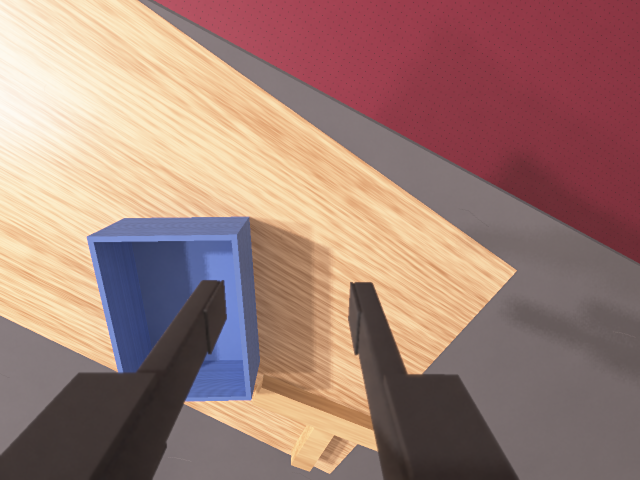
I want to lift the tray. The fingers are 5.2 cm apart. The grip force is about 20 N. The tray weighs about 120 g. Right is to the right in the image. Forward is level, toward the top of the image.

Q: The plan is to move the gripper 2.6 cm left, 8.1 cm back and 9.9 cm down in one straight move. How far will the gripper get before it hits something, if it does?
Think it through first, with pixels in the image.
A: Path of the gripper's tip: [287, 300] to [265, 332]
Height above the table: 14.6 cm to 4.6 cm
Nothing is in the way.
Answer: All the way
